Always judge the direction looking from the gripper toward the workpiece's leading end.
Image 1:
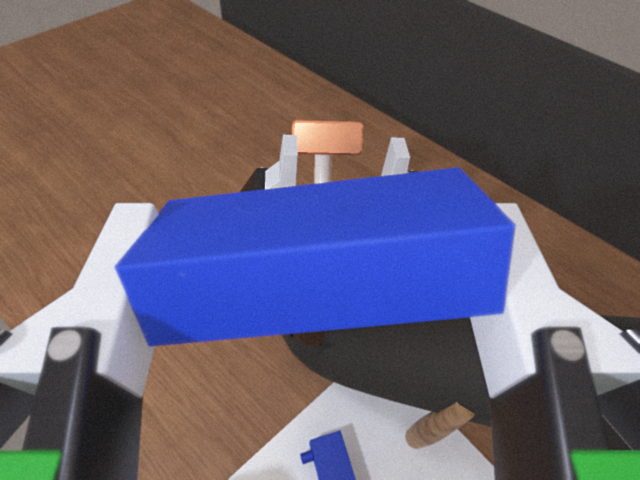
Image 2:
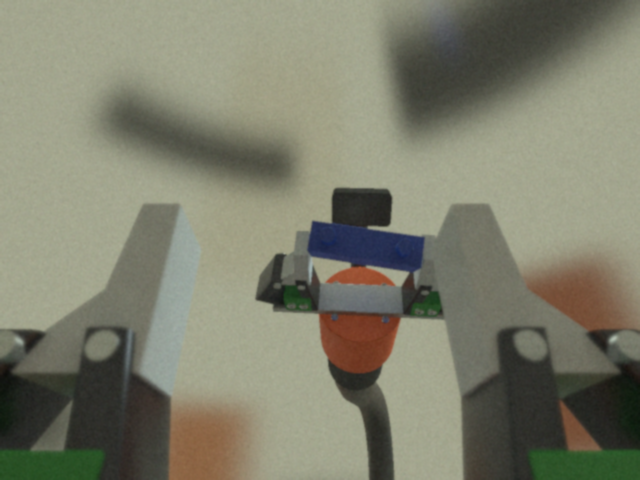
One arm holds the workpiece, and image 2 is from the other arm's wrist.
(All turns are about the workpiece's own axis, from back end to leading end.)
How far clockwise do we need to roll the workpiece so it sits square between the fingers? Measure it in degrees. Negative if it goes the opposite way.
7

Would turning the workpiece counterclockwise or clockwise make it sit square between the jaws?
clockwise
